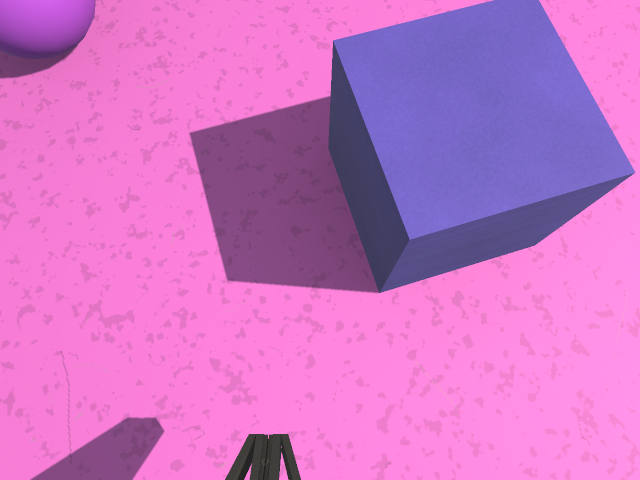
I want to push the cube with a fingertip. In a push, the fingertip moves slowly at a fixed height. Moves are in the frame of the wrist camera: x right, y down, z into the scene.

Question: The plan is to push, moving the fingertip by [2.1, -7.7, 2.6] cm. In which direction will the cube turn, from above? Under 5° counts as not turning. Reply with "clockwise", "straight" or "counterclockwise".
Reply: clockwise

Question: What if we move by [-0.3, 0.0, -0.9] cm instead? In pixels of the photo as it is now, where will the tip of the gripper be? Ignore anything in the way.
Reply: [248, 460]

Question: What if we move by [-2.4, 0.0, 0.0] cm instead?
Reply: [154, 442]
